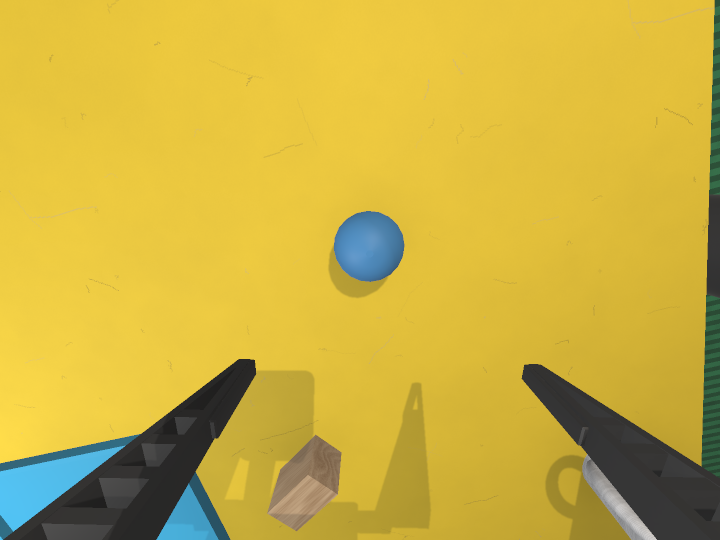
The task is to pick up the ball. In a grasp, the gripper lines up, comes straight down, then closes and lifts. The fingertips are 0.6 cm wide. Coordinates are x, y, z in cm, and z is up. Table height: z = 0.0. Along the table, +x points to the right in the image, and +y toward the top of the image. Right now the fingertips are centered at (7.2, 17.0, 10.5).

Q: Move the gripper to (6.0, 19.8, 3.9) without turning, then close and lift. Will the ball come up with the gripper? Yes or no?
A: No

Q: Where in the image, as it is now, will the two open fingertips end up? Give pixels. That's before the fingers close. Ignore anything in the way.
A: (273, 253) and (444, 255)

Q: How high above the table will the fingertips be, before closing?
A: 3.9 cm

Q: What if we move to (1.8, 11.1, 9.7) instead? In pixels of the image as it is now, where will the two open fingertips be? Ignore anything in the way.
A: (154, 470) and (369, 474)

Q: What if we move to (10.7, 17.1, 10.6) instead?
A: (352, 367) and (624, 372)

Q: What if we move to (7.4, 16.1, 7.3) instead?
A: (285, 342) and (486, 346)

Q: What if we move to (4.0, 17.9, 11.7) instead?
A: (137, 362) and (442, 367)

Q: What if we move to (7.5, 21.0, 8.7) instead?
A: (270, 247) and (520, 251)

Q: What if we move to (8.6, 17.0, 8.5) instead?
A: (304, 339) and (529, 342)
